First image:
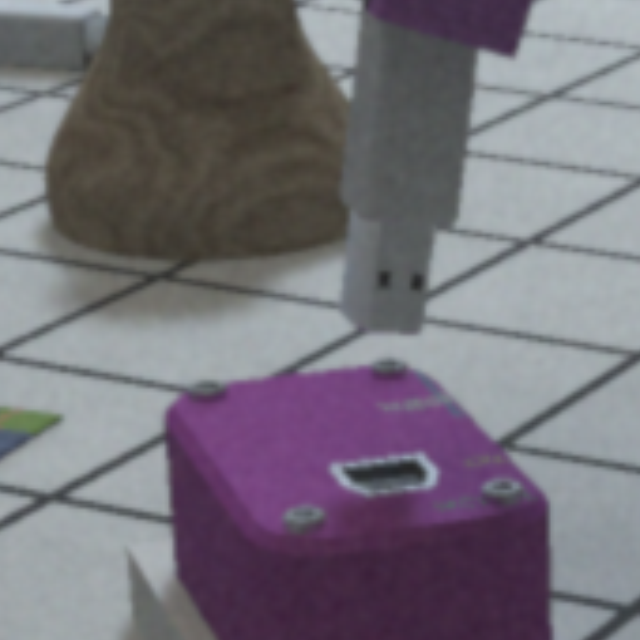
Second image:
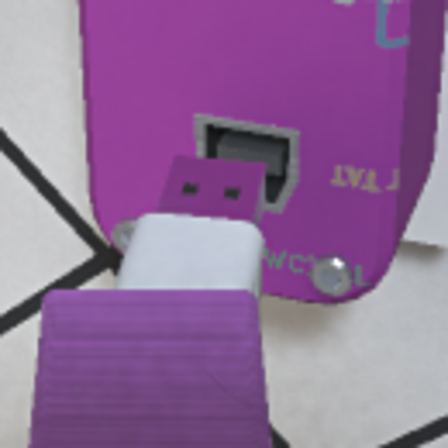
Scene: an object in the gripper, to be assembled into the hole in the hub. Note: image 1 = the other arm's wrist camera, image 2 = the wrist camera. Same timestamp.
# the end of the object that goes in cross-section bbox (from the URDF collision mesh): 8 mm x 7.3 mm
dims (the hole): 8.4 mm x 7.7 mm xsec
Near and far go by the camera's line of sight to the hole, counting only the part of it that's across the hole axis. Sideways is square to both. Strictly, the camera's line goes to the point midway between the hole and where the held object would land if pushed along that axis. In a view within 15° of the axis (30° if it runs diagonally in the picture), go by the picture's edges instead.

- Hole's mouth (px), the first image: [388, 475]
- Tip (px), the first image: [384, 325]
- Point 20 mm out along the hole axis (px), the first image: [379, 293]
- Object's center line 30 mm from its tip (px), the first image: [418, 41]
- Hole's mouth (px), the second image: [246, 164]
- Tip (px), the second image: [219, 193]
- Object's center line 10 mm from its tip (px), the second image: [202, 255]
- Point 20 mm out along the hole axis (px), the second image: [177, 281]
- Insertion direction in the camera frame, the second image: [0.32, -0.57, 0.76]
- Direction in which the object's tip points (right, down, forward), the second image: [0.15, -0.57, 0.81]
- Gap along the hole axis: 14.4 mm
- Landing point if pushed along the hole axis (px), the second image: [267, 113]
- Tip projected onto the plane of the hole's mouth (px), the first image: [390, 453]
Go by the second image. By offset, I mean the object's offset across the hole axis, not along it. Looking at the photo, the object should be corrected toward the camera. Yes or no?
No
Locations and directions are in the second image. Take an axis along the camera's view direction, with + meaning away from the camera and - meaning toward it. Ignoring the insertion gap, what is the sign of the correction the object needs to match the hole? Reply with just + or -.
+
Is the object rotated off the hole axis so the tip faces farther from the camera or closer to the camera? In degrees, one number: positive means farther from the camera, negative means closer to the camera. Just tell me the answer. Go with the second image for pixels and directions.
6
